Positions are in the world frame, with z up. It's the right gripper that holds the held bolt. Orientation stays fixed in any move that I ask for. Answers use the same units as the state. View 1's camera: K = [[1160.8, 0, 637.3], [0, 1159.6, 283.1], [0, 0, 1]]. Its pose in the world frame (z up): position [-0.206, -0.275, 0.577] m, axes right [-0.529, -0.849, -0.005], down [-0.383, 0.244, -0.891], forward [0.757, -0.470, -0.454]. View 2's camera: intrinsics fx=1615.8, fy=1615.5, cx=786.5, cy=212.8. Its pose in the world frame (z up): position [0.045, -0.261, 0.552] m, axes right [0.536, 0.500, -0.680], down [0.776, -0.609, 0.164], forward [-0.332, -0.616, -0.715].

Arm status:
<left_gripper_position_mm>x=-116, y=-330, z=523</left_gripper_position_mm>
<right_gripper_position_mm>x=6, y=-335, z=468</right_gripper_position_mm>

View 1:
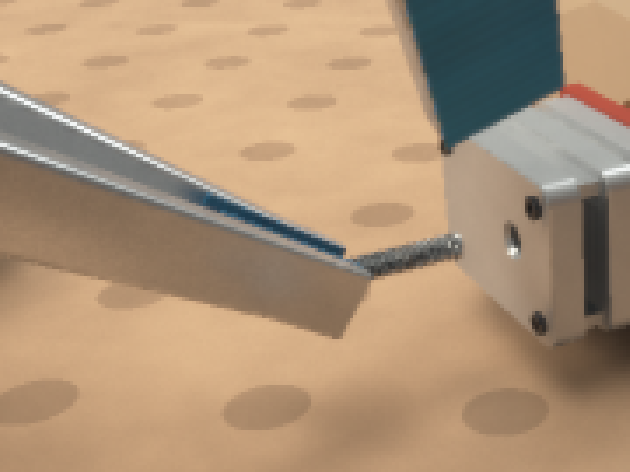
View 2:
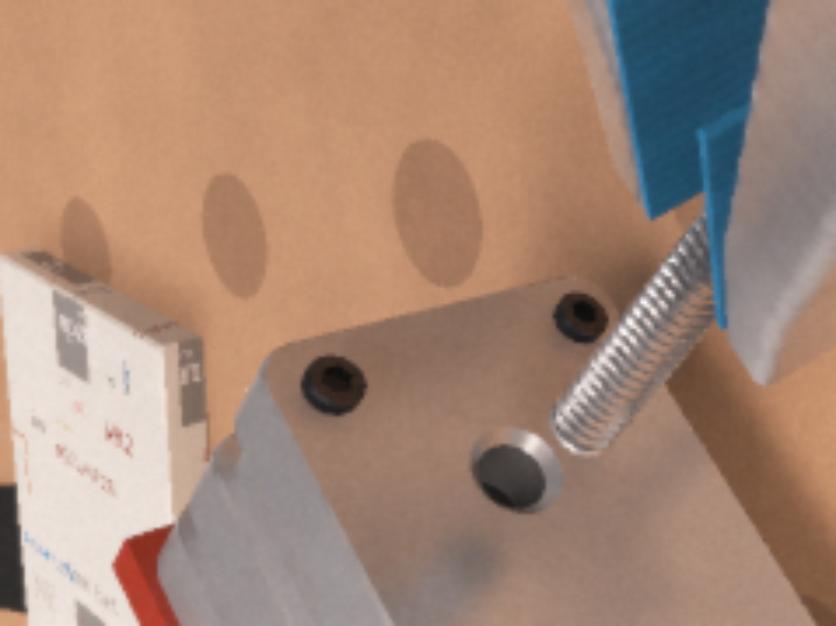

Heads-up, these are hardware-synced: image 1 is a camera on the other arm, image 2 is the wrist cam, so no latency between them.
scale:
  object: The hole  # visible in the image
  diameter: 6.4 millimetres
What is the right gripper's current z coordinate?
468
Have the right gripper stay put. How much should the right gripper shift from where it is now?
x=0, y=0, z=0
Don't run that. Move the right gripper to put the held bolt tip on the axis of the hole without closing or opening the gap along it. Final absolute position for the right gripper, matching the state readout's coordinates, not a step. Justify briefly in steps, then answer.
Now at x=6, y=-335, z=468
Move by x=-3, y=0, z=-1
x: 6 - 3 = 3
y: -335 + 0 = -335
z: 468 - 1 = 467
So: x=3, y=-335, z=467
